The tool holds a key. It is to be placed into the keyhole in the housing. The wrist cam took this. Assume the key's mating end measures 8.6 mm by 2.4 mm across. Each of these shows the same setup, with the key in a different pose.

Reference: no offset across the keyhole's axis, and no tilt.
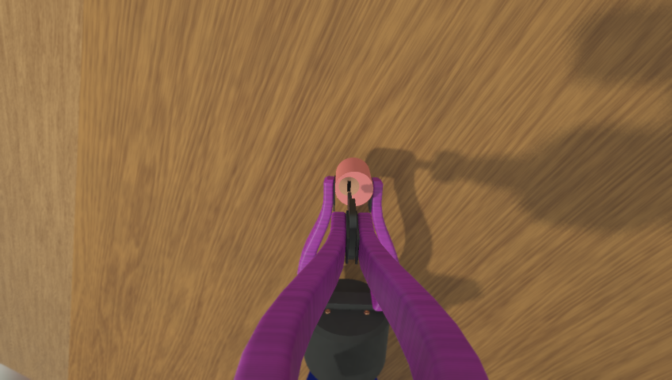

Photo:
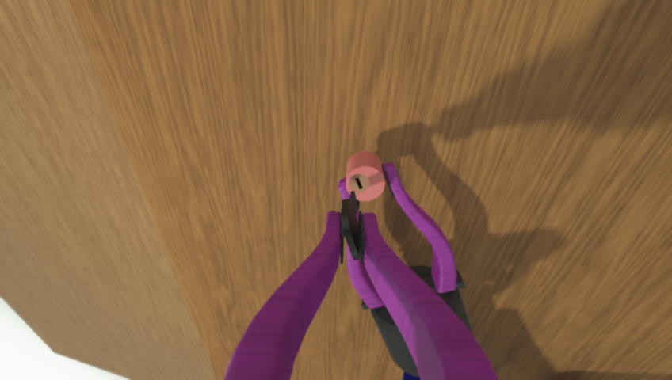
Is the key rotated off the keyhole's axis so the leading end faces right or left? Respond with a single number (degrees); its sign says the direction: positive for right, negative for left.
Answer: 0
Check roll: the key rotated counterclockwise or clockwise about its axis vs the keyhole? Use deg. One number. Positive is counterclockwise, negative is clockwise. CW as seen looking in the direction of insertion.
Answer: -6
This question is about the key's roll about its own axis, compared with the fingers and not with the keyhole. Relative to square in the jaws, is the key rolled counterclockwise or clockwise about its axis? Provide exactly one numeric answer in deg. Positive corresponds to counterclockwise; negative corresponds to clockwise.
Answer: 19
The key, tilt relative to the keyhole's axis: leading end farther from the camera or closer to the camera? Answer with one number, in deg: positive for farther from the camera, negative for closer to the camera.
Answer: 0
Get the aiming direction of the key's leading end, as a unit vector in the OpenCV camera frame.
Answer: [0.06, -0.45, 0.89]
